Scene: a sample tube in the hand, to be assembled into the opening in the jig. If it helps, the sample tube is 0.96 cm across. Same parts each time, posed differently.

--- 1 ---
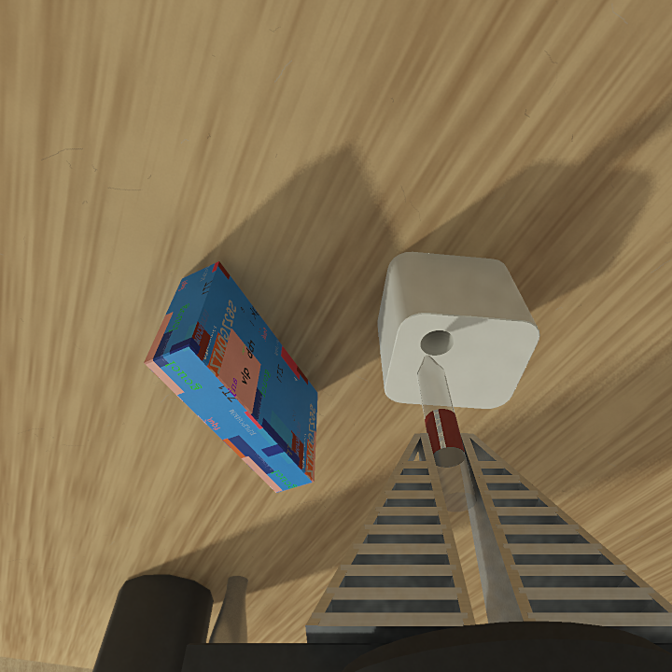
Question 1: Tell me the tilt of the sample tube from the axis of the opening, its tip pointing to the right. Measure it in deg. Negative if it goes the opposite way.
+0.2
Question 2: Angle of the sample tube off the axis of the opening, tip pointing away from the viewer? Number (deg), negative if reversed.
+0.1

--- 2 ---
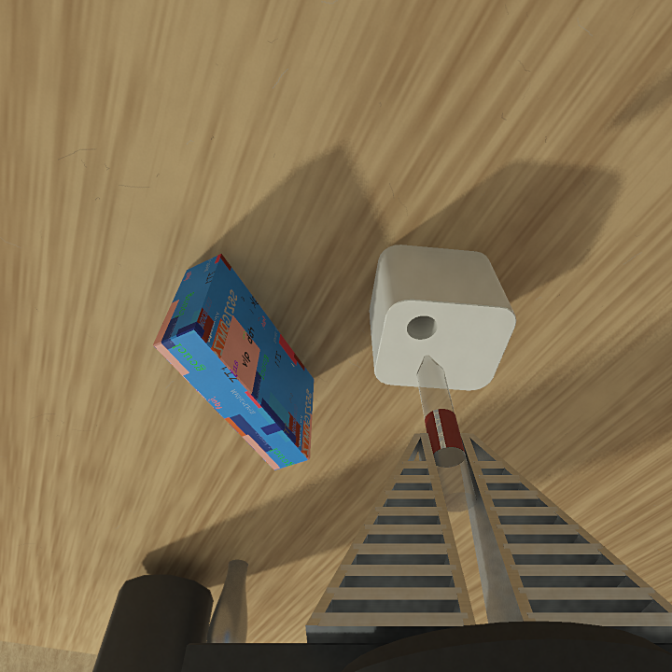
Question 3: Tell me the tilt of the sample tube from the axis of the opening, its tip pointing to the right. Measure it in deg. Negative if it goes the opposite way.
0.0
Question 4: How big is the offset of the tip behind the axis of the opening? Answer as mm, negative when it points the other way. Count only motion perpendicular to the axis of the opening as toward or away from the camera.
-5
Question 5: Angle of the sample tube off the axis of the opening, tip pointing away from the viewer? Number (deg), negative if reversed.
0.0

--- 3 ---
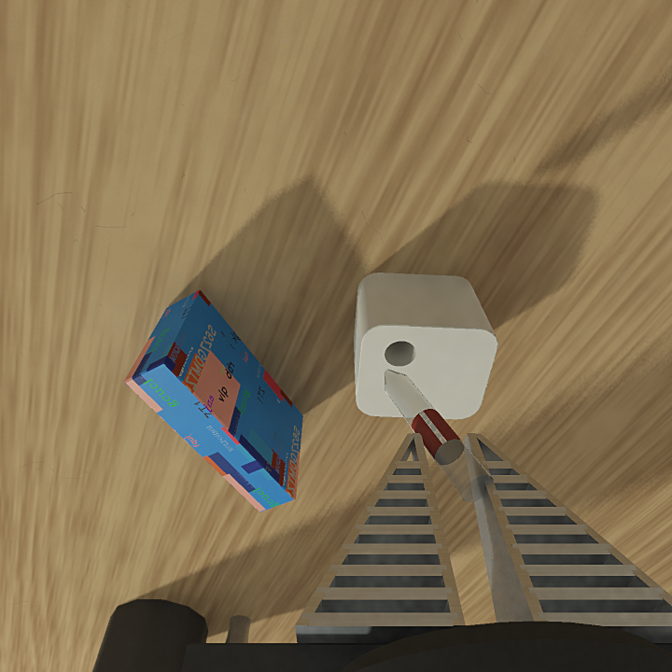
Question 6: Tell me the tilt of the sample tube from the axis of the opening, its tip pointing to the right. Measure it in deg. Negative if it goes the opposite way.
-20.0
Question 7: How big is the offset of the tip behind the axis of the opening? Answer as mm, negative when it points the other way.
-3

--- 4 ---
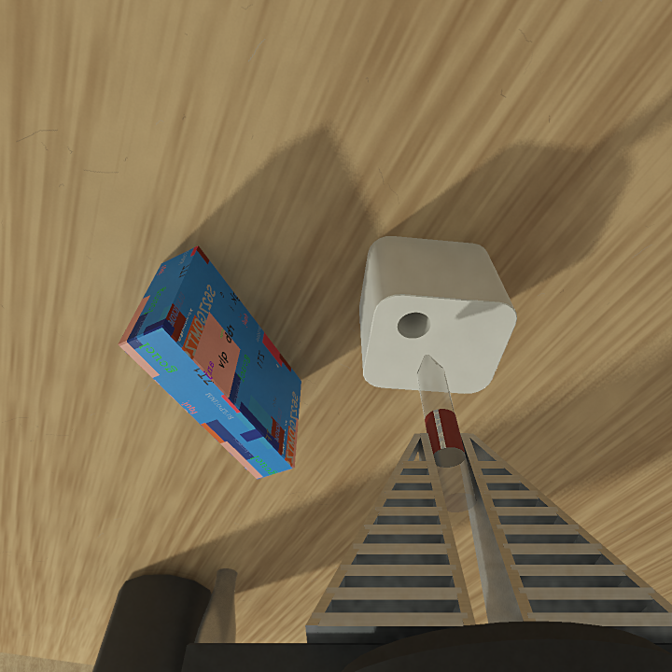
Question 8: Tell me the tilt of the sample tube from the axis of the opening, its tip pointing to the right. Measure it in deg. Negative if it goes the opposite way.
+0.2
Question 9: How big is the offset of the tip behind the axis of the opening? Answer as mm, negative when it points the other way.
+6
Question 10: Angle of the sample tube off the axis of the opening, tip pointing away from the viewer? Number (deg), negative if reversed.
-0.5

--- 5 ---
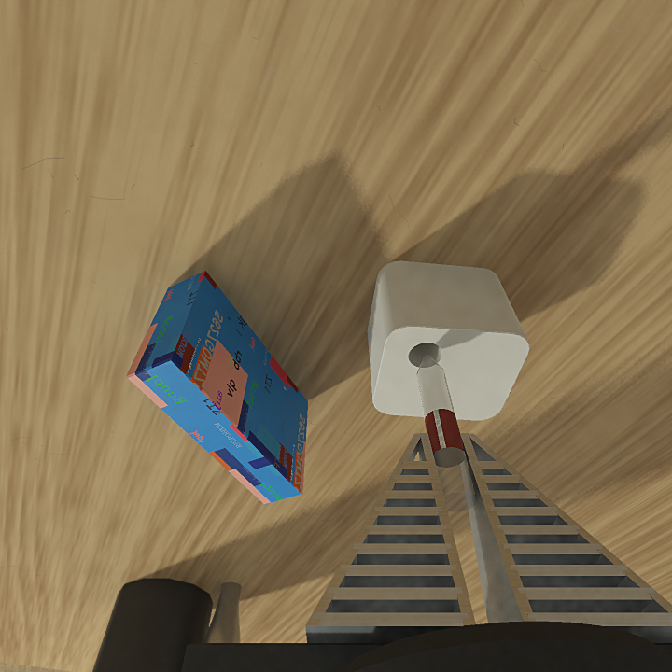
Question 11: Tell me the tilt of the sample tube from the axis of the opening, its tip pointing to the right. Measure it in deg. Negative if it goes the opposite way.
0.0
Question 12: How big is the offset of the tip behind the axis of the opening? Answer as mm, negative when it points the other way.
-1
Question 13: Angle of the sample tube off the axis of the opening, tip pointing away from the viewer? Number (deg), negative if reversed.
+0.2
